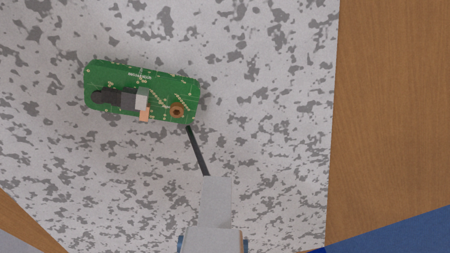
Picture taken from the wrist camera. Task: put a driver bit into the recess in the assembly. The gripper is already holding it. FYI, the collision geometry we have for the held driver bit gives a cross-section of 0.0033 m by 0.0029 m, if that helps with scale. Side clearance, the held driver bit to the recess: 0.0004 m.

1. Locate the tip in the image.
(187, 127)

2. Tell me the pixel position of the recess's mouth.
(176, 112)

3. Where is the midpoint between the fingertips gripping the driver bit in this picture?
(217, 188)

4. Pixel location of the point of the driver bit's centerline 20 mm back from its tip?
(197, 150)

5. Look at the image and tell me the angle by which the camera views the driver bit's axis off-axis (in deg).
41

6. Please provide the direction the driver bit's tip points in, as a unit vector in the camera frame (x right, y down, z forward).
[-0.34, -0.61, 0.71]

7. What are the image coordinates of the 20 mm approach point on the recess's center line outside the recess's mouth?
(174, 133)

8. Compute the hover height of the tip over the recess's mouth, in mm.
4.1

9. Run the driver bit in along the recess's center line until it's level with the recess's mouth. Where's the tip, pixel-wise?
(188, 123)

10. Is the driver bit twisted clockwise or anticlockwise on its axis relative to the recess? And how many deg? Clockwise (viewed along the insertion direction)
Hard to tell from this view: somewhere between 30° clockwise and 17° anticlockwise. A closer look or another angle would help.

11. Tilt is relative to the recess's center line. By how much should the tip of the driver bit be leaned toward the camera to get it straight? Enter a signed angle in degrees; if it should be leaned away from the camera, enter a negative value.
-2°

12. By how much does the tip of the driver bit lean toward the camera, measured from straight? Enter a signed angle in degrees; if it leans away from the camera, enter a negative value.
2°

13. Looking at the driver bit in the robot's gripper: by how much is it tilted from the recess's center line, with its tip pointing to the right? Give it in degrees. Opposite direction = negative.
-15

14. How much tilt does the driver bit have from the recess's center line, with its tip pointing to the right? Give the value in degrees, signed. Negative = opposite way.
-15

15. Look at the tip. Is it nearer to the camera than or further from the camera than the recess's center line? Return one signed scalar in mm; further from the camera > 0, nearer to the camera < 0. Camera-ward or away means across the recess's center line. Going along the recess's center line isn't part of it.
6.7

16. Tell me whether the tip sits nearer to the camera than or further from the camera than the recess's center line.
further

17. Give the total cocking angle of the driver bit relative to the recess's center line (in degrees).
15
